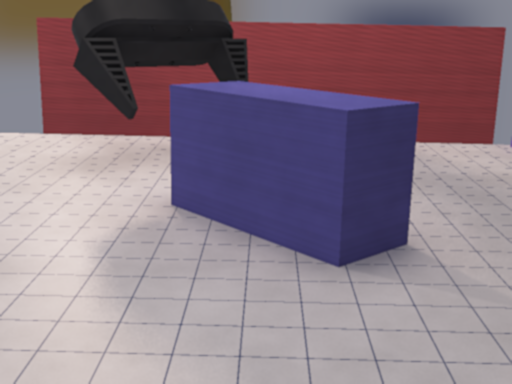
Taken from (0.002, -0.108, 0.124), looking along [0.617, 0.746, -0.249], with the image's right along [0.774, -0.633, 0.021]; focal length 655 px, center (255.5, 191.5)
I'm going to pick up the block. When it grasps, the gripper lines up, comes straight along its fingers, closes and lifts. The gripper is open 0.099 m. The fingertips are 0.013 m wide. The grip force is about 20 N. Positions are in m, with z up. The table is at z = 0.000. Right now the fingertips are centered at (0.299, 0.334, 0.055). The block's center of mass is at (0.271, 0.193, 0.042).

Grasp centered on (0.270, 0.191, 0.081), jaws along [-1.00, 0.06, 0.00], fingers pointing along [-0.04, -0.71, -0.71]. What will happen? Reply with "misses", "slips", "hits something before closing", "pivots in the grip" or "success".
success
